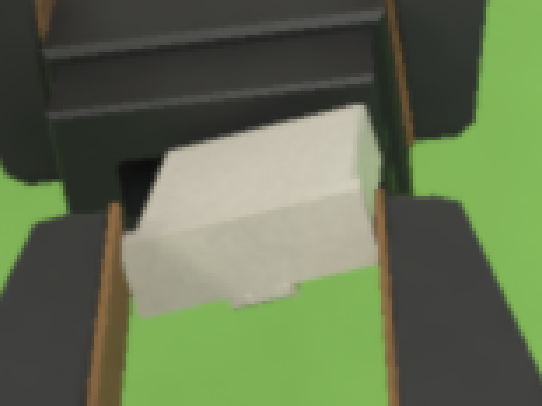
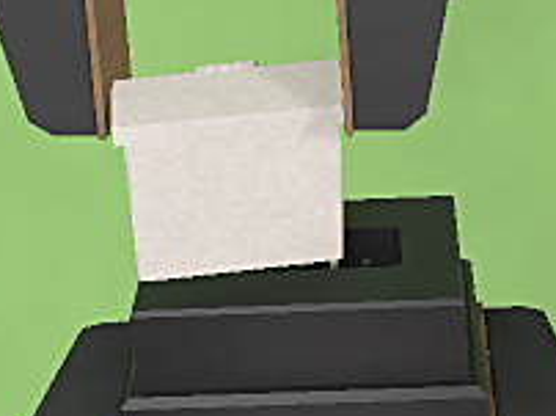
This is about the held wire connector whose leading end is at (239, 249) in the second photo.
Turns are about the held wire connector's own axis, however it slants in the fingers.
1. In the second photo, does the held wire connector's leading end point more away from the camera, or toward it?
Away

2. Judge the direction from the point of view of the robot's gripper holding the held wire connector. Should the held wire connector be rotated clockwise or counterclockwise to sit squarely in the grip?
Clockwise
